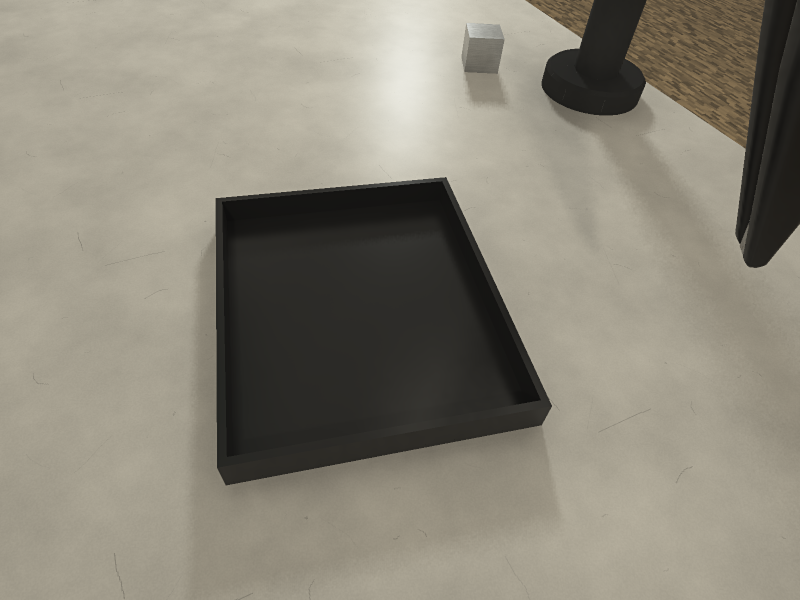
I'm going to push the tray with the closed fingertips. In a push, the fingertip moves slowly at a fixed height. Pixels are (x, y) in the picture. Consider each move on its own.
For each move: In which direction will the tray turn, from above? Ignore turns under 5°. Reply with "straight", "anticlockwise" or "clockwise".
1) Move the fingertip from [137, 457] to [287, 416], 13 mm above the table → anticlockwise
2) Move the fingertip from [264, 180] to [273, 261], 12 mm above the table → anticlockwise
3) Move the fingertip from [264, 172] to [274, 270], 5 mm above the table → anticlockwise
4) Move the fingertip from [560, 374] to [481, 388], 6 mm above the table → clockwise
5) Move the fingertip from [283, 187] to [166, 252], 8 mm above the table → anticlockwise
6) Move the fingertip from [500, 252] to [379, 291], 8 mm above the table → straight
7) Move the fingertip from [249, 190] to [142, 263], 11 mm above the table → anticlockwise
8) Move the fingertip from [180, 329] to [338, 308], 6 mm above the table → straight
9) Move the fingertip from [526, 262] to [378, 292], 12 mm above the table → straight
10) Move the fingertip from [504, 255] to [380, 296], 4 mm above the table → straight
